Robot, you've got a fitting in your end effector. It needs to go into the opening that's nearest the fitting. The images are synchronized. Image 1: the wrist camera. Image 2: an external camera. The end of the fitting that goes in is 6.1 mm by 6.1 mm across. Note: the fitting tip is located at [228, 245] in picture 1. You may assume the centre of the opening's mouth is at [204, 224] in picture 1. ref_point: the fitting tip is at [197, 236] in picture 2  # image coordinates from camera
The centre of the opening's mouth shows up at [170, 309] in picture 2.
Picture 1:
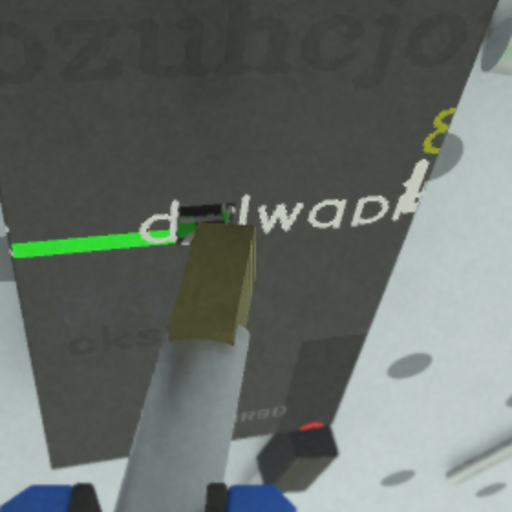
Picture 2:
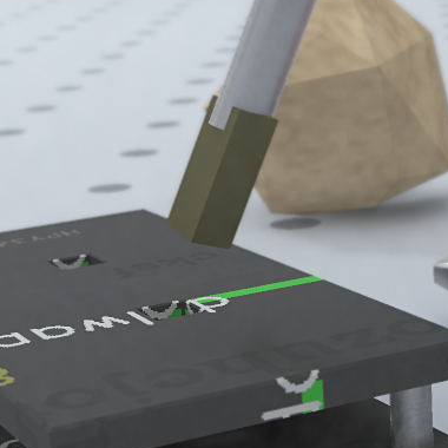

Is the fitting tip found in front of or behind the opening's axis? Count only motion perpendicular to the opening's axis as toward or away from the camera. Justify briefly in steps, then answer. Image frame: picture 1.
Picture 1: leading end at [228, 245], opening at [204, 224]
Picture 2: leading end at [197, 236], opening at [170, 309]
Let g be the gap along the axis, d the offset away from picture 1's camera, and s the offset to the right in picture 1
s ≈ 2.0 mm
In picture 1 it looks 2.7 mm out along the axis: 0.76 g + 0.64 d - 0.01 s = 2.7
In picture 2 it looks 3.9 mm across the axis (right is positive): -0.61 d - 0.79 s = 3.9
Solving: g = 11.1 mm, d = -9.0 mm
Final answer: In front
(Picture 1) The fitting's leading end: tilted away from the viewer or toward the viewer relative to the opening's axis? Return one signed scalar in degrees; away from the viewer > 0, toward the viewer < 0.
16
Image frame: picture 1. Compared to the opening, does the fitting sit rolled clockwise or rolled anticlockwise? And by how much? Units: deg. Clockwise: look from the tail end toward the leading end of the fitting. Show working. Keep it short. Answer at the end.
Across its leading end, its midline runs from [200, 243] to [256, 246]
Matched to the opening, that would run from [200, 240] to [256, 249]
So it's rolled about 8° anticlockwise
Final answer: Anticlockwise, 8°
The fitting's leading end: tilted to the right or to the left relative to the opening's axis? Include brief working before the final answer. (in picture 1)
Leading end at [228, 245]
30 mm back along its center line: [176, 467]
If it were straight, that would be at [298, 499]
The difference has a component of 106.1 px to the left
At about 11.69 px/mm, that's 106.1 / 11.69 = 9.1 mm
Its tail end leans asin(9.1 / 30) = 18° that way, so its leading end points to the right
Final answer: Right
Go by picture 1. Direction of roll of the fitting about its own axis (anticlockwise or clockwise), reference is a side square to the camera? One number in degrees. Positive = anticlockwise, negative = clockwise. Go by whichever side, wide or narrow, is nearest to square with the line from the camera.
14
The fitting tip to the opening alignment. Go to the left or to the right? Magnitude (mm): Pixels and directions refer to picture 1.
Left, 2.0 mm
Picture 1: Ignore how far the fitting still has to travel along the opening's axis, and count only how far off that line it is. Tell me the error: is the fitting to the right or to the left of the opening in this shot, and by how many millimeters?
To the right, 2.0 millimeters
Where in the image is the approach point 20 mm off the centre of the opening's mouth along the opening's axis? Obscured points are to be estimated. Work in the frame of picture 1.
[239, 358]
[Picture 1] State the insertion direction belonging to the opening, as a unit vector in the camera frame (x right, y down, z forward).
[-0.25, -0.81, 0.53]
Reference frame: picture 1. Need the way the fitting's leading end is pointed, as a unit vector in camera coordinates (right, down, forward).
[0.08, -0.68, 0.73]
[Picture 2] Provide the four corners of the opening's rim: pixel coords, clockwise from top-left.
[136, 308], [183, 299], [205, 310], [157, 319]
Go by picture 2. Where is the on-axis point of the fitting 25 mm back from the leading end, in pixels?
[269, 43]
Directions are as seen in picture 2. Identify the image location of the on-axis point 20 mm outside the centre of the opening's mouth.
[159, 156]
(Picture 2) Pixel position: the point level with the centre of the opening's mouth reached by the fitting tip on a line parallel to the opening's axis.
[203, 325]
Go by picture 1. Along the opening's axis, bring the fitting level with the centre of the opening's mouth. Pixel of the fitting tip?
[208, 171]
